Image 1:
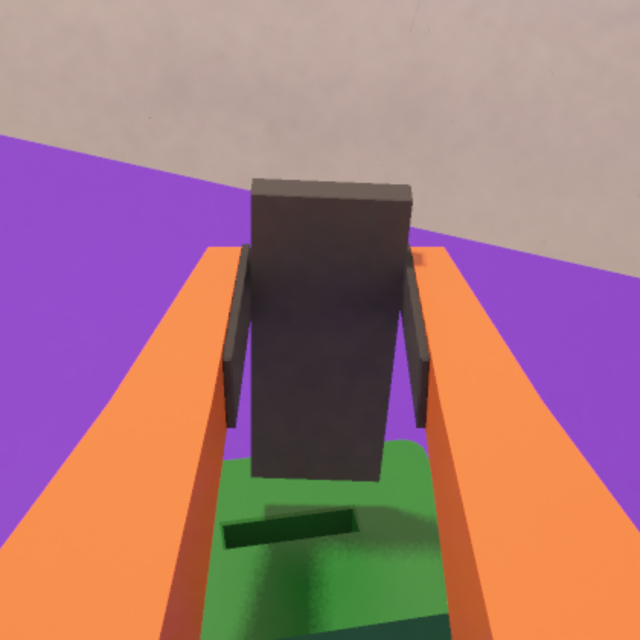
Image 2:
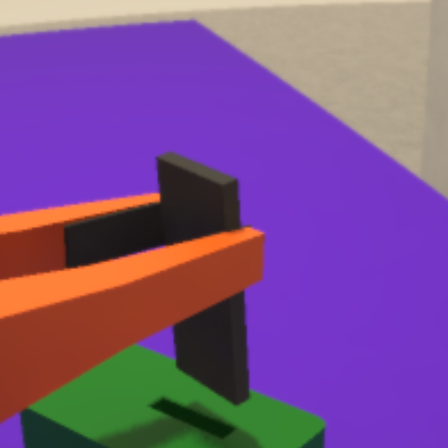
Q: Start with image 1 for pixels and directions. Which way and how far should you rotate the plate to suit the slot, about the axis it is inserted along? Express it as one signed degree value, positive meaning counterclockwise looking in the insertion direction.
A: +11°
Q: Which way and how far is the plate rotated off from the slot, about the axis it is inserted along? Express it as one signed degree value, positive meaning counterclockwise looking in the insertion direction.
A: -11°
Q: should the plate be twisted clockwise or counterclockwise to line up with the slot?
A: counterclockwise
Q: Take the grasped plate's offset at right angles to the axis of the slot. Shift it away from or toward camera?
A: Toward
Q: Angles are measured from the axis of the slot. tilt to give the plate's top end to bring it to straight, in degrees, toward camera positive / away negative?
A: -6°
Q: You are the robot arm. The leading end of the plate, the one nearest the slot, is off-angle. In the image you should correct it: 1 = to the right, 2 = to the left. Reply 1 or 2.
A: 1
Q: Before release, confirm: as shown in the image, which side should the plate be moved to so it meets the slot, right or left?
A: Left
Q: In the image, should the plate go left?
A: Yes
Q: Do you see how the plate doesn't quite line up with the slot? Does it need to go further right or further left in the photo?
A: It needs to go further left.
